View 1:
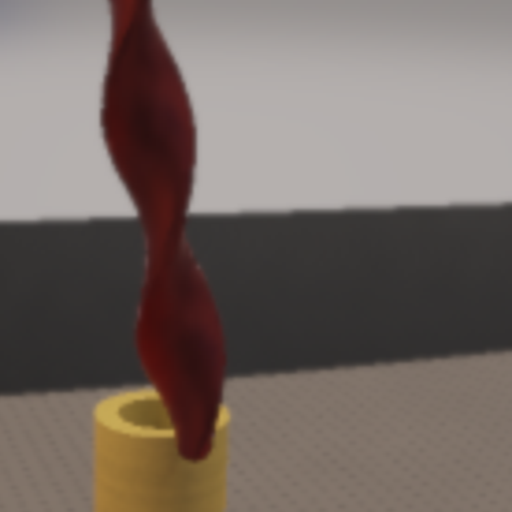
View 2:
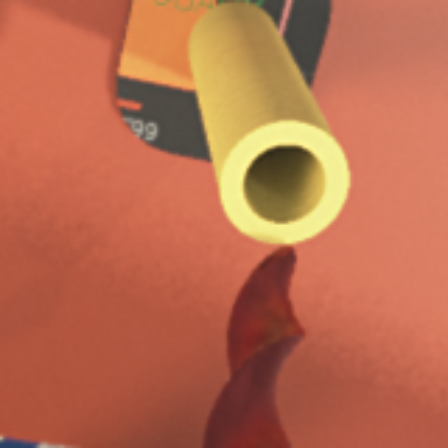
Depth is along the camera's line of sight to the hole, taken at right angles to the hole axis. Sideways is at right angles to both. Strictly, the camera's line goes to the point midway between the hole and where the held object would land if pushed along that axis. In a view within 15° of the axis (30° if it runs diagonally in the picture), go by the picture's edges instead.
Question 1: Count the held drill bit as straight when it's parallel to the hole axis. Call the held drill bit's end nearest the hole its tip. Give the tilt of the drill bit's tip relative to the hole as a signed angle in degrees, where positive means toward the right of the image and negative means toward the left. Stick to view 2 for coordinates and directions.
+12°
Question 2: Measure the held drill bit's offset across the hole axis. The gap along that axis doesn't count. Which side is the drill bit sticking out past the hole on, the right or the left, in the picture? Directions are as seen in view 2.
left
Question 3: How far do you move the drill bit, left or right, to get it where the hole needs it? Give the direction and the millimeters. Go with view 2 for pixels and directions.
4.0 mm right
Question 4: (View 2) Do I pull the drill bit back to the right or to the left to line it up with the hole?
right
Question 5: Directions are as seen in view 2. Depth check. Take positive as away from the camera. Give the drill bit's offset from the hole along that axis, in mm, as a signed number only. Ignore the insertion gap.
+9.5
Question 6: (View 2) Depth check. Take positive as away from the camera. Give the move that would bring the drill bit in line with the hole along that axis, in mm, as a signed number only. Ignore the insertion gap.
-9.5
